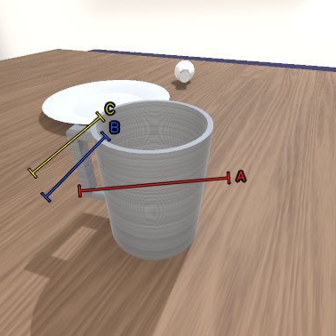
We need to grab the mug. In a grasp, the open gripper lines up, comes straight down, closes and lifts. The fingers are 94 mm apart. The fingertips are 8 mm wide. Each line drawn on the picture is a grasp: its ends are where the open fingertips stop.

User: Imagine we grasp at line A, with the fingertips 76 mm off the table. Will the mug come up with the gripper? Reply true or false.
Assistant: false
